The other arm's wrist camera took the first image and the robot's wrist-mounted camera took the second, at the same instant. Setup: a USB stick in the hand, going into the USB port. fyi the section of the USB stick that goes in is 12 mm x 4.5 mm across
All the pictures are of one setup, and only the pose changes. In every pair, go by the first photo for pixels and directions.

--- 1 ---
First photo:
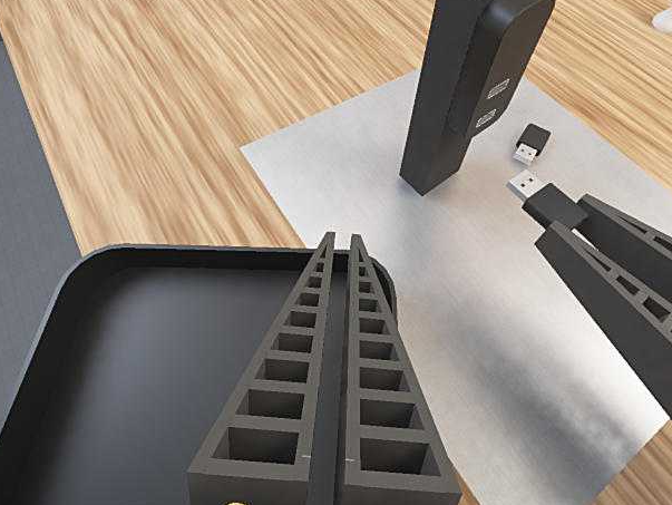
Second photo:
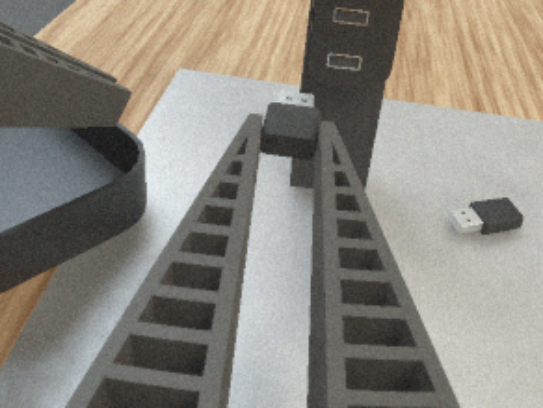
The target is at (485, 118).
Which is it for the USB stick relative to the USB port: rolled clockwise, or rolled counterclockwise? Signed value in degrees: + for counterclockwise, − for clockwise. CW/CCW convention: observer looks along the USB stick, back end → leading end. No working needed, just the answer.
0
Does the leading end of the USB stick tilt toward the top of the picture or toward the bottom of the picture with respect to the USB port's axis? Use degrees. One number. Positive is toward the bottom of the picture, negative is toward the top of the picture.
-1
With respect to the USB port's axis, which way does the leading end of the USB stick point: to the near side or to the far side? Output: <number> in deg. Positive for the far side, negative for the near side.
4
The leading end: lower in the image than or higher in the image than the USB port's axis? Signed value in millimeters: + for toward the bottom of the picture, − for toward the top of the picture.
12.9
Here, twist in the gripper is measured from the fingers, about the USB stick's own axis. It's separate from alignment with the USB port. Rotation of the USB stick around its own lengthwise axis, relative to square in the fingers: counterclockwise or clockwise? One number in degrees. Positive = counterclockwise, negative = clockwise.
0
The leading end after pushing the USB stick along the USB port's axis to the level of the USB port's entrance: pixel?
(462, 133)

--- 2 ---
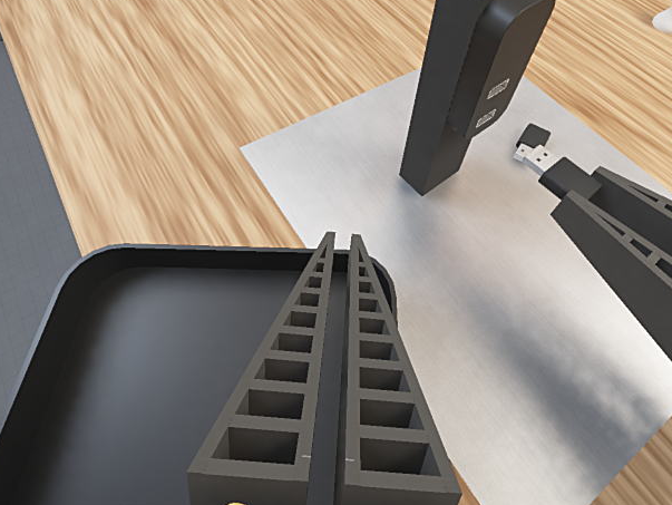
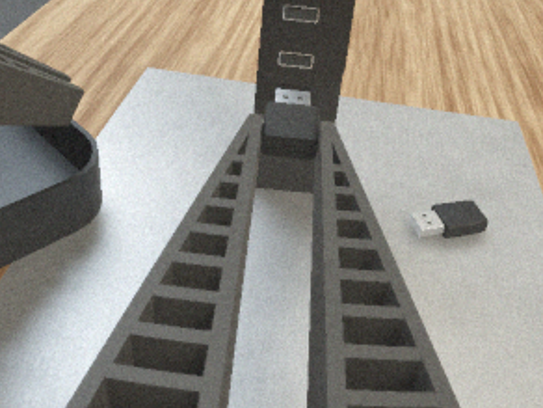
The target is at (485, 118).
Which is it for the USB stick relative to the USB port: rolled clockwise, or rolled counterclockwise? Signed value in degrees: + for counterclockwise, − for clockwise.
0
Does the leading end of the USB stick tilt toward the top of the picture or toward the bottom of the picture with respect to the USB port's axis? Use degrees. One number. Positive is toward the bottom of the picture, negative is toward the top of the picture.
0
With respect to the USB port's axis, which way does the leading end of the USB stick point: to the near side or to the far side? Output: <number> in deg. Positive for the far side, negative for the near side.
0
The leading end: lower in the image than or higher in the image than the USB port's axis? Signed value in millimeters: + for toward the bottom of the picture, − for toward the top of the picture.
0.0
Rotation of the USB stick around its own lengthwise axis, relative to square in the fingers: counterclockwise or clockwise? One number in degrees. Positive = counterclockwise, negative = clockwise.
0
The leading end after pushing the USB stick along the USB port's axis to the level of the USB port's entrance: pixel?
(485, 118)
